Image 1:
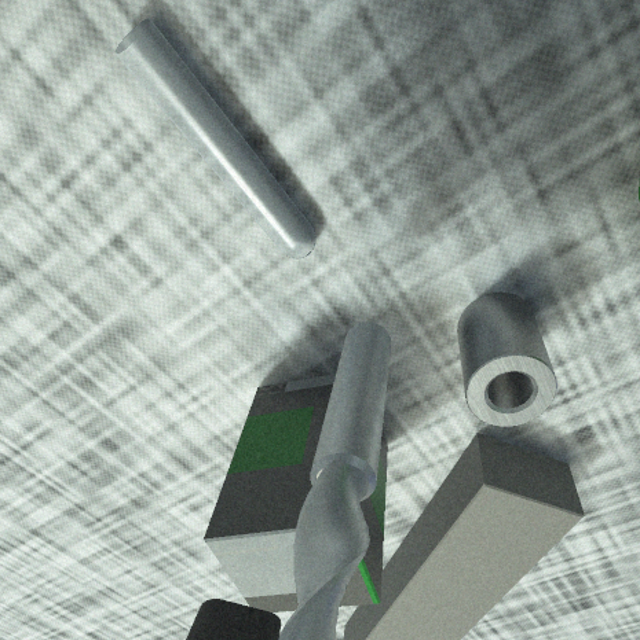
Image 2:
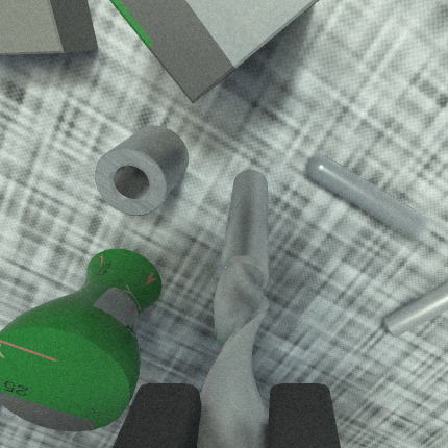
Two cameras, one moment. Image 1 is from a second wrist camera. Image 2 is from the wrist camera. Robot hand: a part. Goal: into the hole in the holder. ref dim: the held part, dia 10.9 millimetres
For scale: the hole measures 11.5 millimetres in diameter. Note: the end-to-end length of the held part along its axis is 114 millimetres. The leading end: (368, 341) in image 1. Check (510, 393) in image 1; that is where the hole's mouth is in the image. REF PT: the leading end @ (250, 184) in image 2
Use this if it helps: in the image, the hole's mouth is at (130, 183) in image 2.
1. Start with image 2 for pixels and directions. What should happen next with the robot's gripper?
Tilt the part's back end 3° to the left and 4° toward the top of the picture, pivoting on its leading end. Shift the part 39 mm to the left. Then guide it straight in.
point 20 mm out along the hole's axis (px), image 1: (523, 444)
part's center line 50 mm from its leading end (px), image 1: (343, 478)
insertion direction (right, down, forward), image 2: [0.00, -0.48, 0.88]
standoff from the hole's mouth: 2 mm
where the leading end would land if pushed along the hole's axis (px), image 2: (251, 182)
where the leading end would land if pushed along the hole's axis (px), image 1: (368, 337)
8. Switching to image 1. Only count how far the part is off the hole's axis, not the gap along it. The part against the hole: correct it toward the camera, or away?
away
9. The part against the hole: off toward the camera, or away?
toward the camera
